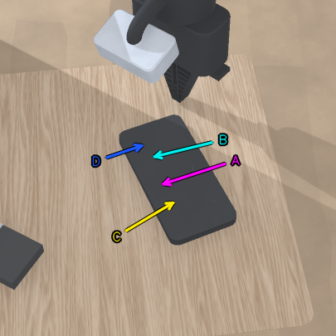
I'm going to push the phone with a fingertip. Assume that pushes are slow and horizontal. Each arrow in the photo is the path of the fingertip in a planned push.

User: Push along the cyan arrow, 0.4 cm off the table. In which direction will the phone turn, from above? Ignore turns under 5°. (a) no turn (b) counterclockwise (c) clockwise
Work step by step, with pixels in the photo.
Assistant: The push goes from [211, 142] to [154, 156].
In the photo, it goes mostly left.
The center of mass is at [175, 176].
The push's line passes above the center of mass.
Pushing left, above the center of mass, turns it counterclockwise.
Answer: b
